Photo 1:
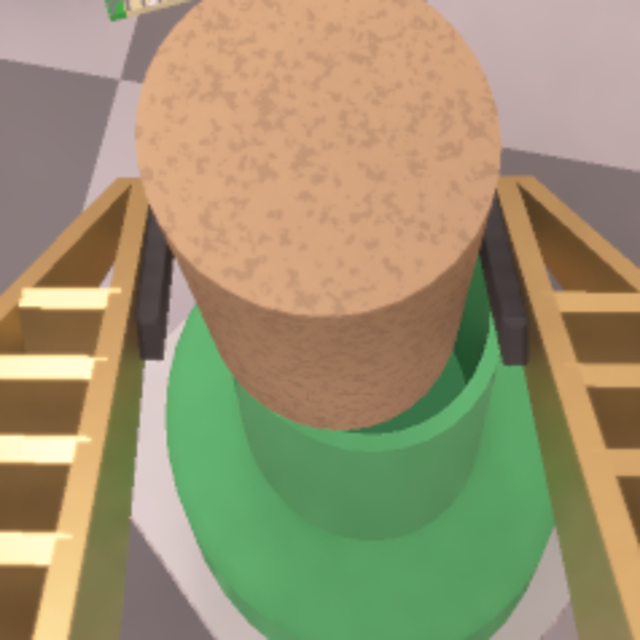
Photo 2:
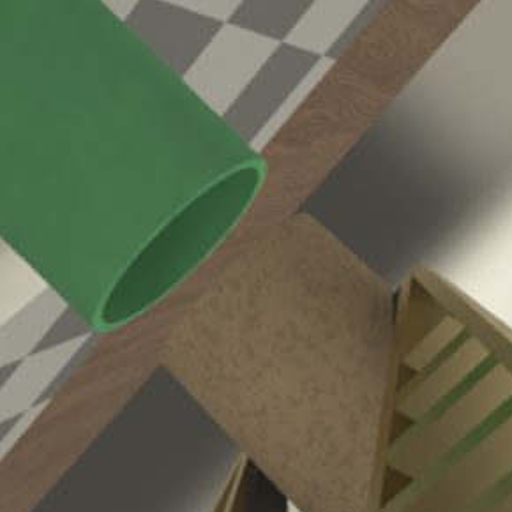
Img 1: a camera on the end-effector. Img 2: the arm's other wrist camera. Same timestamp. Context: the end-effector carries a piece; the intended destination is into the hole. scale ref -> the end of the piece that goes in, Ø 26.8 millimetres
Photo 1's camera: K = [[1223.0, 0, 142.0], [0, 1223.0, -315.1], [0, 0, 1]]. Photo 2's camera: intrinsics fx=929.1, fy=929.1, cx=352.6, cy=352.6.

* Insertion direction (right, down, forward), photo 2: [-0.71, -0.70, 0.02]

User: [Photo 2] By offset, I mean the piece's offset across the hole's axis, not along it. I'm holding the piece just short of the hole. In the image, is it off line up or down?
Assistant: up

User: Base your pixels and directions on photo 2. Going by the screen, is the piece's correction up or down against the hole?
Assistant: The correction is down on the screen.
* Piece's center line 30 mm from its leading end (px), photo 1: (316, 157)
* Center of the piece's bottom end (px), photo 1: (329, 285)
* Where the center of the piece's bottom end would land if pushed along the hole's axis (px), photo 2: (183, 236)
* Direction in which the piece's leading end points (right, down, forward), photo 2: [-0.71, -0.70, 0.05]
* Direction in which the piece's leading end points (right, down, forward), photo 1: [0.14, 0.70, 0.70]
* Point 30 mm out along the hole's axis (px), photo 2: (351, 414)
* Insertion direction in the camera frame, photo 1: [0.12, 0.71, 0.69]
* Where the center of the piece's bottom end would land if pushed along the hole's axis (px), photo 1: (331, 318)
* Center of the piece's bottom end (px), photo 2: (236, 289)
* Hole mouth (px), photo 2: (182, 247)
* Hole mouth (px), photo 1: (358, 289)
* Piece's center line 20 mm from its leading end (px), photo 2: (354, 404)

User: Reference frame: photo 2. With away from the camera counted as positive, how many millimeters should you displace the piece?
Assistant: 4 mm

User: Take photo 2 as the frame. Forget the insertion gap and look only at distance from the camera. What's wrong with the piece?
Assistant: Too close to the camera.

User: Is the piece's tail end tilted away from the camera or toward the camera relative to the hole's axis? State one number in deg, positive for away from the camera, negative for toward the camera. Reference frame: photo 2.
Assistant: -2

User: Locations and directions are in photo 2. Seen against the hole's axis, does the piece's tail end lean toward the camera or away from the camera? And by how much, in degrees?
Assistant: Toward, 2 degrees
